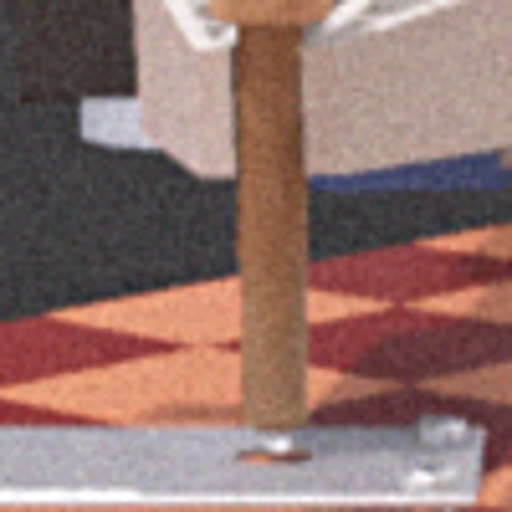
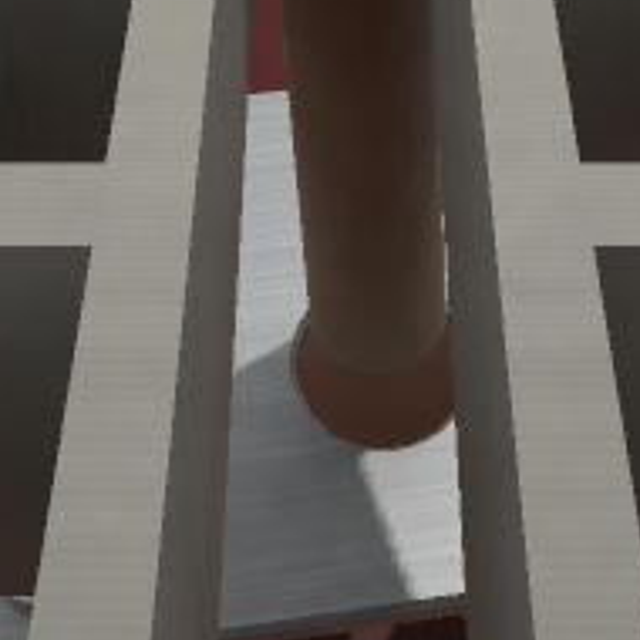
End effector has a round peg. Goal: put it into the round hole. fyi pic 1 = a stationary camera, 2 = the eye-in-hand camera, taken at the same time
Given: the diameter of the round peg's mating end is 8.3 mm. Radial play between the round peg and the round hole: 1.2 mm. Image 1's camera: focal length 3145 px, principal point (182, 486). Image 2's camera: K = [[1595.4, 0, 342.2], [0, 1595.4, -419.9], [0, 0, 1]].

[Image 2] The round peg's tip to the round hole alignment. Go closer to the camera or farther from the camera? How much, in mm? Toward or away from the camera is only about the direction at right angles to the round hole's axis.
0.0 mm
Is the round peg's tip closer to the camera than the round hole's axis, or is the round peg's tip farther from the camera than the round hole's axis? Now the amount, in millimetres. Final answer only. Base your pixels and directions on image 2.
0.0 mm
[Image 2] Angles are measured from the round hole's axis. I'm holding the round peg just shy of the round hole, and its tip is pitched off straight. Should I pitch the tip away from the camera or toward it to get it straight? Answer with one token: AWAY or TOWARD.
AWAY
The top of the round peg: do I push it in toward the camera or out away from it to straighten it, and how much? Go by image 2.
In toward the camera, 6 degrees
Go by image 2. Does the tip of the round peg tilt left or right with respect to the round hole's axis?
Right
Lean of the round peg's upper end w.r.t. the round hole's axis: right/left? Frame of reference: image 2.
Left
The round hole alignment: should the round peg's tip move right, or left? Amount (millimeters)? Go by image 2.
Right, 0.2 mm
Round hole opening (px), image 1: (274, 453)
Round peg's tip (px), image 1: (275, 425)
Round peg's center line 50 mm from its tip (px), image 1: (270, 30)
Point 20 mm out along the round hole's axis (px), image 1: (271, 296)
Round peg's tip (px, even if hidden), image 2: (378, 325)
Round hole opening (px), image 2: (382, 358)
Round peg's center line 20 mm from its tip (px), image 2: (362, 83)
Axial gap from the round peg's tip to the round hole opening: 3.6 mm
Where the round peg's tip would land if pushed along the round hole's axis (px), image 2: (379, 358)
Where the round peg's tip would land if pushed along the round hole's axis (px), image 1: (275, 453)
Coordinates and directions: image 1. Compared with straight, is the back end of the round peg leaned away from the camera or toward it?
Toward the camera
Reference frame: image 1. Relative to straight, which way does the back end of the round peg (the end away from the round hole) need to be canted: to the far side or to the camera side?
Far side
